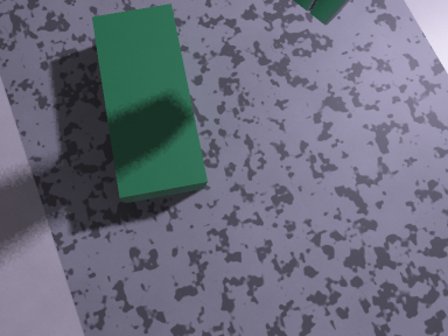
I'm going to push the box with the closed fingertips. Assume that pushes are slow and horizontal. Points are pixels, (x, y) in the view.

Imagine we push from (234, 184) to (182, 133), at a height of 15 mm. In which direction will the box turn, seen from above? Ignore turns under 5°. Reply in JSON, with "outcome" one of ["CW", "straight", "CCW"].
{"outcome": "CW"}
